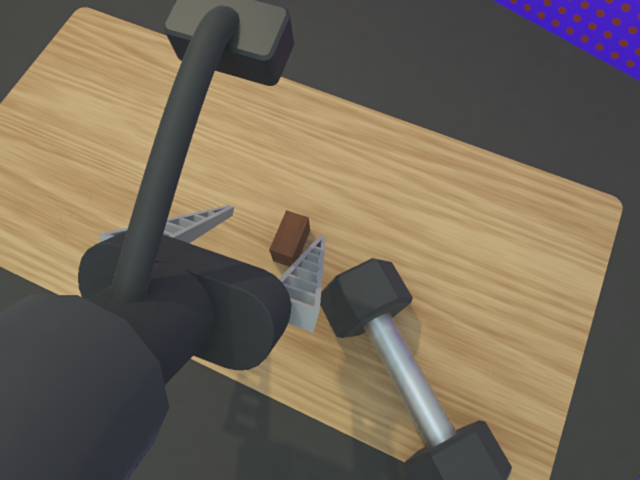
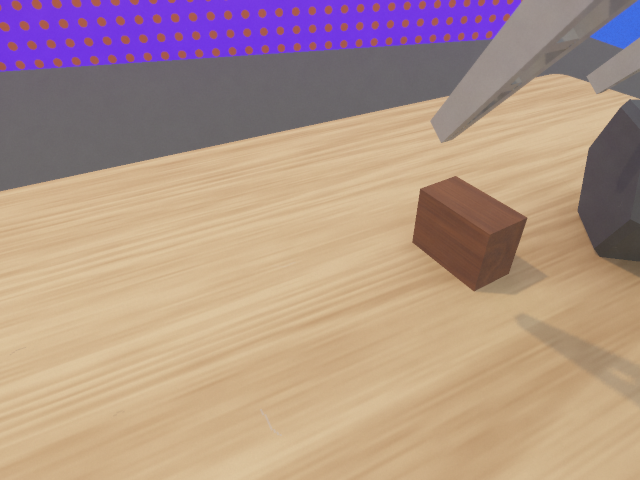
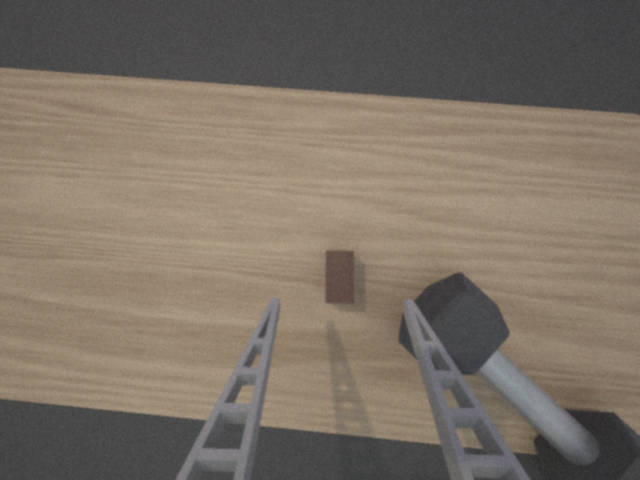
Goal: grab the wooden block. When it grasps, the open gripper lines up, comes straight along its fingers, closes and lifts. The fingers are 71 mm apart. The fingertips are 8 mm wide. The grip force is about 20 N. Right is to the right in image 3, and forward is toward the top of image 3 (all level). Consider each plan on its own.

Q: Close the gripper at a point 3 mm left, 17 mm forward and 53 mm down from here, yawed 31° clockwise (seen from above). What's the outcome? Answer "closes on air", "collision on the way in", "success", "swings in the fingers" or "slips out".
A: success

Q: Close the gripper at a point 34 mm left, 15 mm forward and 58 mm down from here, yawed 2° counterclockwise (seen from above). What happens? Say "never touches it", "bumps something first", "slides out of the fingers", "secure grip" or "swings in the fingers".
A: bumps something first

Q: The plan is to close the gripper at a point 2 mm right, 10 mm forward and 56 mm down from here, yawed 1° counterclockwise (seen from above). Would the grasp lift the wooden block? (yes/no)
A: yes

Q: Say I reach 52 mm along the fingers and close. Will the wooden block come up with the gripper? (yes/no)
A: no

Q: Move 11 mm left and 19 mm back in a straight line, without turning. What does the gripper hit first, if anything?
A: Nothing

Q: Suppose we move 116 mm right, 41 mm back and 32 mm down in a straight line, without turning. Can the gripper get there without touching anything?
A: No.

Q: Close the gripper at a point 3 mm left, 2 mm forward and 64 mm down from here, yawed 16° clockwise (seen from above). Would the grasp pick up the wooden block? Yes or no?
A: Yes

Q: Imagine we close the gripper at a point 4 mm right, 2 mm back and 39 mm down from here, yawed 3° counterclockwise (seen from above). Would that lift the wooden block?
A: No.

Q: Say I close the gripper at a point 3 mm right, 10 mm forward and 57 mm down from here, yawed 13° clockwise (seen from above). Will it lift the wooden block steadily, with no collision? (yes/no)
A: yes

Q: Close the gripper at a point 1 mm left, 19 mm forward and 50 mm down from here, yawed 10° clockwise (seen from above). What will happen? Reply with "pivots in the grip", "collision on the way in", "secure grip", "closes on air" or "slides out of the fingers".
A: secure grip

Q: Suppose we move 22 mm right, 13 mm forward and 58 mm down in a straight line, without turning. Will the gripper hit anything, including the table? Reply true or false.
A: true

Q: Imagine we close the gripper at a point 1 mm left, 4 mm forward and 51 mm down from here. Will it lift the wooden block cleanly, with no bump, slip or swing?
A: Yes

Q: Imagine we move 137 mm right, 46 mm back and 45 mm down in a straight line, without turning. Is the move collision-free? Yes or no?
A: No
